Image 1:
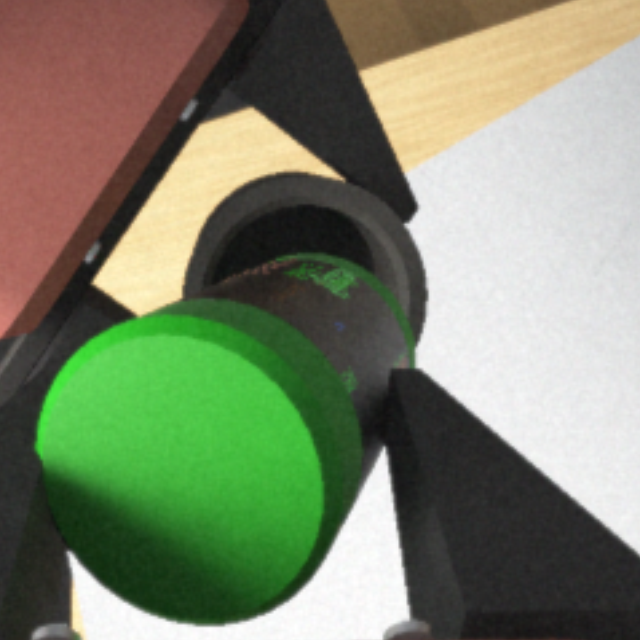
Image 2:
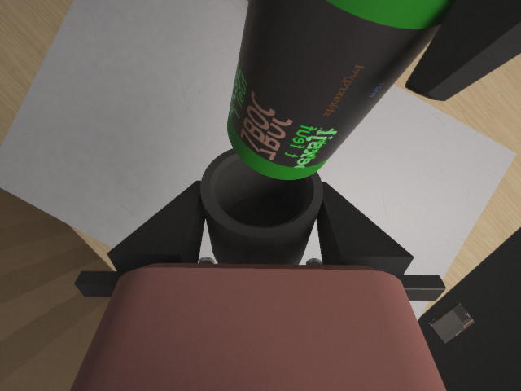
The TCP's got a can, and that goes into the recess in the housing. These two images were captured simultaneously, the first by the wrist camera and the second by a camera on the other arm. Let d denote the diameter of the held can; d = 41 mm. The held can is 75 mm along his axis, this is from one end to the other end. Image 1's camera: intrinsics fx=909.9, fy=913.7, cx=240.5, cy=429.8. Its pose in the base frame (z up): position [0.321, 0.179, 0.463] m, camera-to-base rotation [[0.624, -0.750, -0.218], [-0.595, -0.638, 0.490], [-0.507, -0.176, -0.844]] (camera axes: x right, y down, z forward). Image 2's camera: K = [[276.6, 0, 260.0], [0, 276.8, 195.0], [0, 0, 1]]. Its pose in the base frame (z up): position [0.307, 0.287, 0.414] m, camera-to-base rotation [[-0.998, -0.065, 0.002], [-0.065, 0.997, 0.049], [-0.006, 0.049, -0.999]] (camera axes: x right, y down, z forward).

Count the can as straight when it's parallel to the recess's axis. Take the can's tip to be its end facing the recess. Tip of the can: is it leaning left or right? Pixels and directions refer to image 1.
Right.

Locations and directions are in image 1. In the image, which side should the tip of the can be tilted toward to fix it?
Left

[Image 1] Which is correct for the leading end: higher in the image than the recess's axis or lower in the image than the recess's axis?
lower

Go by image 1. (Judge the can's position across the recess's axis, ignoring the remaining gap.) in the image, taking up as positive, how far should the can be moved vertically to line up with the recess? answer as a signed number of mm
+6.7 mm
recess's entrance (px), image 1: (304, 303)
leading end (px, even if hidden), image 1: (313, 357)
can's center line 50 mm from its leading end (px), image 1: (236, 427)
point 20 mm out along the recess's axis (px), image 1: (312, 319)
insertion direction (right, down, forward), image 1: [-0.01, -0.29, 0.96]
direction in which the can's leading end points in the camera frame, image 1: [0.30, -0.28, 0.91]
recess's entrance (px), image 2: (262, 184)
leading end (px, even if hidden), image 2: (279, 134)
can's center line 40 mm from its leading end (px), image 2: (322, 43)
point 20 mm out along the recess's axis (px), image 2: (264, 150)
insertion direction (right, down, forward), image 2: [-0.04, 0.62, 0.78]
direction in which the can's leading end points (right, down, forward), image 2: [-0.22, 0.39, 0.89]
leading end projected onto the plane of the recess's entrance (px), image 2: (274, 178)
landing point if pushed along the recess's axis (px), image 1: (303, 333)

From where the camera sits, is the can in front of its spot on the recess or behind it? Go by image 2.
behind
